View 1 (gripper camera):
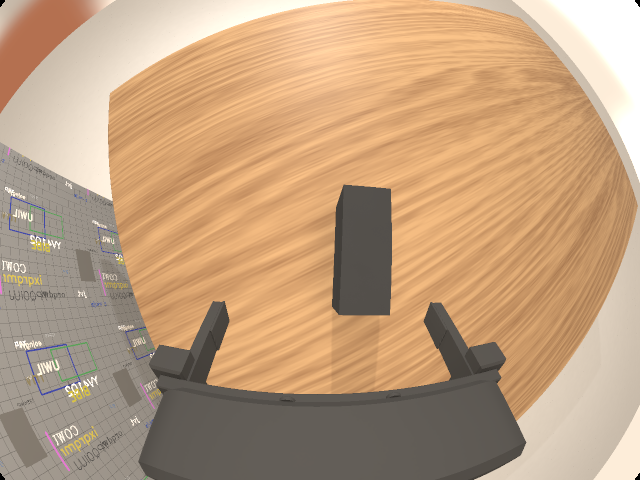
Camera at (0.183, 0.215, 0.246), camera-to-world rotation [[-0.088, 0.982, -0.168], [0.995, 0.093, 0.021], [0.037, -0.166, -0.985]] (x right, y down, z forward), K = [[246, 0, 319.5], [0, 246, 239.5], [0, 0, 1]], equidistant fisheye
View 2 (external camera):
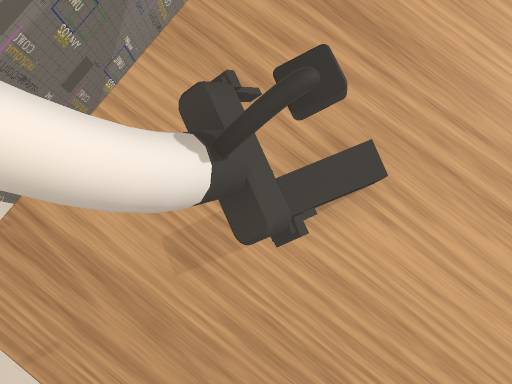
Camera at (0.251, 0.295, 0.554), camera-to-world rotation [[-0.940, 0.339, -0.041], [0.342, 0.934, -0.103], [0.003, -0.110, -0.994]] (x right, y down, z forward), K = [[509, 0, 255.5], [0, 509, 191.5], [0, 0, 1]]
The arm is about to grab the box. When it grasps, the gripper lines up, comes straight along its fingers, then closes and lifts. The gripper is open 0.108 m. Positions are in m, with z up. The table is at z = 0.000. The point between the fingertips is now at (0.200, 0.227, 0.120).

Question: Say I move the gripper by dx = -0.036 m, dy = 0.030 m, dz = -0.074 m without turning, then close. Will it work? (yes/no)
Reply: yes

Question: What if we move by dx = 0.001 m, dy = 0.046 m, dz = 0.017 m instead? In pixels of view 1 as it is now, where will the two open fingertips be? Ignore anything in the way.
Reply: (313, 330) and (504, 314)

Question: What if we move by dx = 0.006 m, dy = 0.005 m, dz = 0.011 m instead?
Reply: (229, 328) and (443, 325)

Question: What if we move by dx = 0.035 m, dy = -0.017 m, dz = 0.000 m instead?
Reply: (196, 365) and (390, 372)

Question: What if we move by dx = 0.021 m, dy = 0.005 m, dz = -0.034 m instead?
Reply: (248, 336) and (407, 335)

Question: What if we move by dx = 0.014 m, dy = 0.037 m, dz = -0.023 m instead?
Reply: (296, 336) and (455, 328)

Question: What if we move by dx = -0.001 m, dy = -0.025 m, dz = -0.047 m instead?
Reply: (217, 296) and (366, 301)

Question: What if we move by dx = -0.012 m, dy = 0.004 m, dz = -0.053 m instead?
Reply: (258, 287) and (402, 288)

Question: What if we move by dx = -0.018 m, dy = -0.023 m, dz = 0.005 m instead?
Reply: (188, 271) and (393, 276)
